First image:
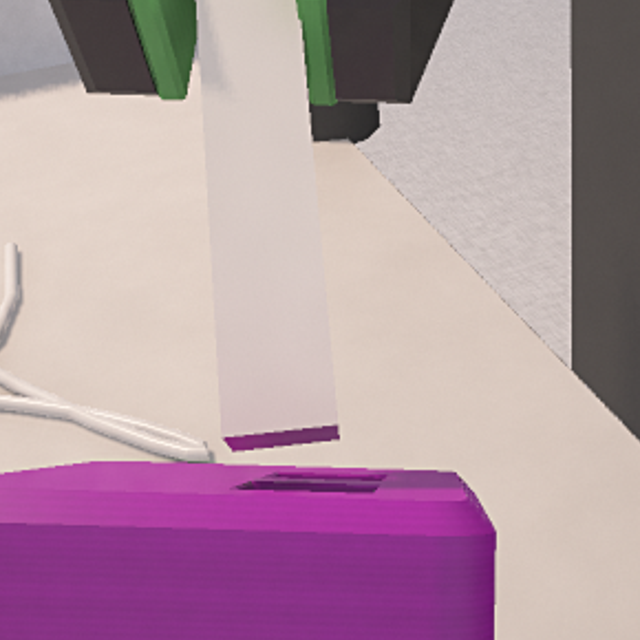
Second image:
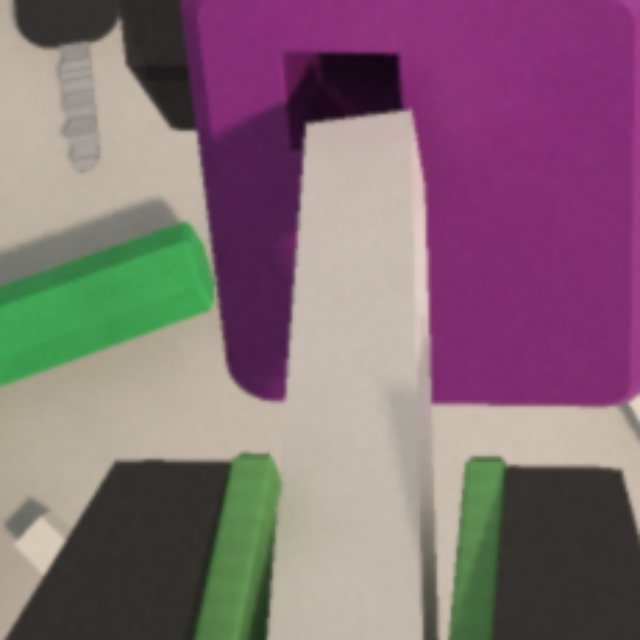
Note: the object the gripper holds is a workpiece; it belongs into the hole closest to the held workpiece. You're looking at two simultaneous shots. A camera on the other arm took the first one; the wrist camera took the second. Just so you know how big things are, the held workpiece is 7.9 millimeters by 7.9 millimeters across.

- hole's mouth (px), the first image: (308, 486)
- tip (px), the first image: (283, 438)
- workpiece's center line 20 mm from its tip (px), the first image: (263, 176)
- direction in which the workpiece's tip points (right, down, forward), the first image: [0.12, 0.94, -0.32]
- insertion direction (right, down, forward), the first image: [-0.03, 0.98, -0.19]
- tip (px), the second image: (366, 156)
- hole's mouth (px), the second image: (343, 104)
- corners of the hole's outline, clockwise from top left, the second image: (281, 53), (397, 55), (403, 154), (290, 152)
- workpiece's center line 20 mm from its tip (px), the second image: (362, 362)
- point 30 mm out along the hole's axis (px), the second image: (245, 374)
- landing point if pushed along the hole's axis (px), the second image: (373, 134)
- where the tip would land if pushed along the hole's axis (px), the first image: (281, 483)

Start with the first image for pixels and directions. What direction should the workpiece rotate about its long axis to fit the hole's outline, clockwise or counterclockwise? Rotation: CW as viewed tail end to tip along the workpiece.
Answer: clockwise

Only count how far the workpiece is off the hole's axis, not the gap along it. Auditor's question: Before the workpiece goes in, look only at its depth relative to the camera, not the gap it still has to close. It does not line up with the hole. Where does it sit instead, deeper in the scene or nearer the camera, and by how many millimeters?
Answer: Deeper in the scene, 3.0 mm

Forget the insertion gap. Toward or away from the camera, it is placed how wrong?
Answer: Too far away from the camera

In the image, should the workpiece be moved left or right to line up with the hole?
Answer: Right

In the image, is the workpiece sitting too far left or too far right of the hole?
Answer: Left

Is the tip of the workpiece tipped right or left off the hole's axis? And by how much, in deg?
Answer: right, 8°

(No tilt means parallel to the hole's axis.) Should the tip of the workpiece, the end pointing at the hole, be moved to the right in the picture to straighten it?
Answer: No

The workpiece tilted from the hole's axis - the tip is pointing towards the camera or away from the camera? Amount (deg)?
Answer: towards, 9°
